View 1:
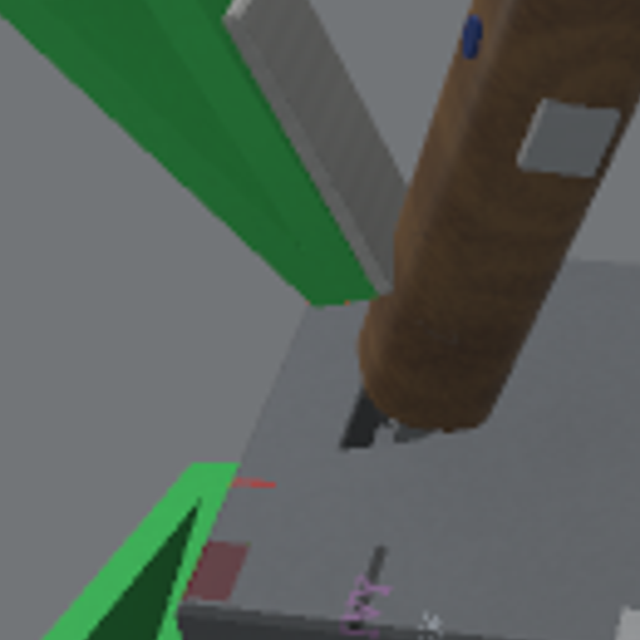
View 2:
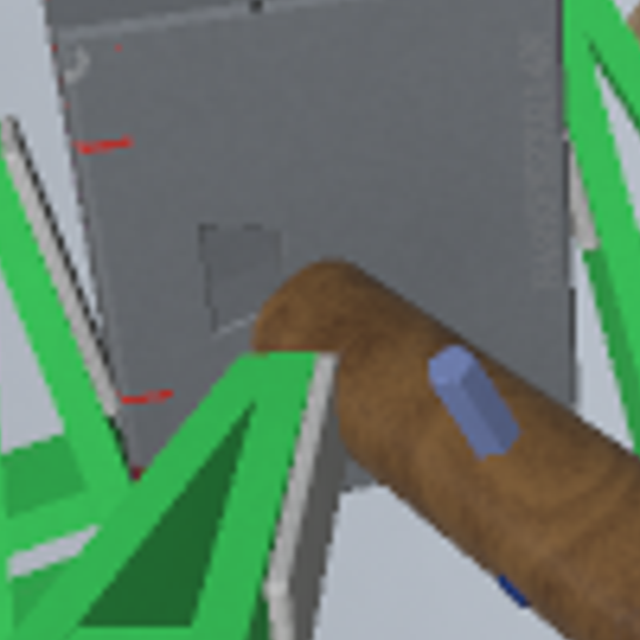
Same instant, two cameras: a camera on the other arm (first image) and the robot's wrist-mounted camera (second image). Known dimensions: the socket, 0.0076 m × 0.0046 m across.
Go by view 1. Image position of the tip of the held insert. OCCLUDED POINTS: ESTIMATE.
[404, 426]

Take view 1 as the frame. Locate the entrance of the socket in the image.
[389, 410]

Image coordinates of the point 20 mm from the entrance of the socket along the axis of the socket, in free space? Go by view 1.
[351, 160]

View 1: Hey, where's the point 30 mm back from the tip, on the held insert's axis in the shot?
[553, 57]

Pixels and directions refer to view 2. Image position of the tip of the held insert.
[276, 301]

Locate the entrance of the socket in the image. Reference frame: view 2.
[247, 274]

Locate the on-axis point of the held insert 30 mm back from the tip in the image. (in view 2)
[572, 525]

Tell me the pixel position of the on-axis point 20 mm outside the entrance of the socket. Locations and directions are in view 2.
[306, 464]

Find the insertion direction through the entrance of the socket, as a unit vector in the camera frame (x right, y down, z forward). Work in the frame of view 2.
[-0.31, -0.53, 0.79]

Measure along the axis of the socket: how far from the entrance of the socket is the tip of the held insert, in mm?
0.6 mm

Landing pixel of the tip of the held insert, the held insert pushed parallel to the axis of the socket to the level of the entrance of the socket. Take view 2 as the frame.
[275, 296]

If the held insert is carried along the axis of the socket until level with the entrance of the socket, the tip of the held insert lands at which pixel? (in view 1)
[405, 433]

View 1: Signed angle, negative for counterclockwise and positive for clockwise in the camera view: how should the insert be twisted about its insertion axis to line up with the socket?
23°

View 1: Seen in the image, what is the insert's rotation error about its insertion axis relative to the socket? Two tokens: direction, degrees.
anticlockwise 23

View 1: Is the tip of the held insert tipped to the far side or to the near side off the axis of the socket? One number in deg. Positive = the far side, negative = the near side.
6

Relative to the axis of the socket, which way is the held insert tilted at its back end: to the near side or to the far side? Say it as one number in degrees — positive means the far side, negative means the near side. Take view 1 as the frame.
-6

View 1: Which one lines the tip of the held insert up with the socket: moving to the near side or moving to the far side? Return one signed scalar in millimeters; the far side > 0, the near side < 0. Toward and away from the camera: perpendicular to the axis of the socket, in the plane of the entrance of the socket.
2.3

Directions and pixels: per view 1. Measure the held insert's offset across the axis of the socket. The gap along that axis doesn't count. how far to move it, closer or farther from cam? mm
farther, 2.3 mm

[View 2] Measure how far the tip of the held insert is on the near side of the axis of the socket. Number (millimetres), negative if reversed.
-2.1

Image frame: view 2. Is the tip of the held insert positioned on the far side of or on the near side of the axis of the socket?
far side

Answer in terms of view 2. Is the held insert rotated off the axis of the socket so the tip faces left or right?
left
